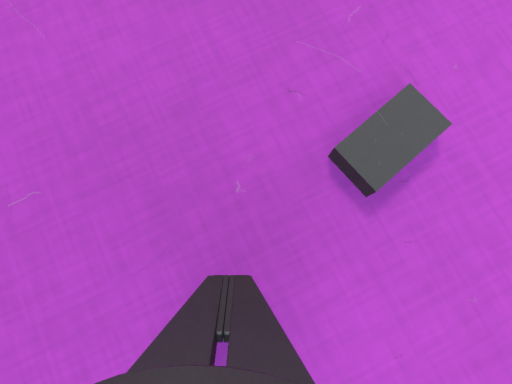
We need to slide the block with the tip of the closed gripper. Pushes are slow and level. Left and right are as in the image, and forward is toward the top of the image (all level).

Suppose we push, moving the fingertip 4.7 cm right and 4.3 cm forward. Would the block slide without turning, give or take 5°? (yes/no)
yes

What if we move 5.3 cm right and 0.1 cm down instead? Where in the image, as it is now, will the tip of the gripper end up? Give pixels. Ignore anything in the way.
(374, 278)

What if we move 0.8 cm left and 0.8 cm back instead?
(206, 302)

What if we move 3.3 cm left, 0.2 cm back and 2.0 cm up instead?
(115, 289)
